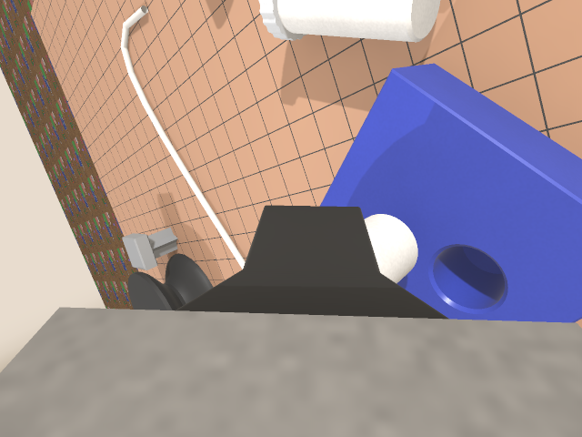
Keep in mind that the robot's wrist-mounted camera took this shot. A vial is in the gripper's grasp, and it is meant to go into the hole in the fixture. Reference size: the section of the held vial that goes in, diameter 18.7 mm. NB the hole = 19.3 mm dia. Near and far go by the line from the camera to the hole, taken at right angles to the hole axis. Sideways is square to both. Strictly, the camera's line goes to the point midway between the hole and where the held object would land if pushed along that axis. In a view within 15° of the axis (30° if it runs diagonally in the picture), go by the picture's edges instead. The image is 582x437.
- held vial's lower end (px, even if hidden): [387, 244]
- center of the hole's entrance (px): [465, 279]
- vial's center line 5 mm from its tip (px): [378, 251]
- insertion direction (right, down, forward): [0.68, -0.33, 0.66]
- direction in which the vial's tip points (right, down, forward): [0.64, -0.29, 0.71]
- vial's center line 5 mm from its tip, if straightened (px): [377, 251]
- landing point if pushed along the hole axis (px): [406, 230]
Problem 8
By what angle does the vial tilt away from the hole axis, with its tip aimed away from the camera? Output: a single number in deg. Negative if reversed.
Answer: 4
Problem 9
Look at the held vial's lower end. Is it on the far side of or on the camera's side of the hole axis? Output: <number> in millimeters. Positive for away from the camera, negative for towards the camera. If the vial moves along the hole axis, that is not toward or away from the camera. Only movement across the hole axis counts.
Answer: 1.7
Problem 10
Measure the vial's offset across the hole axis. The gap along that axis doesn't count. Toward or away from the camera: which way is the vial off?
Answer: Away from the camera
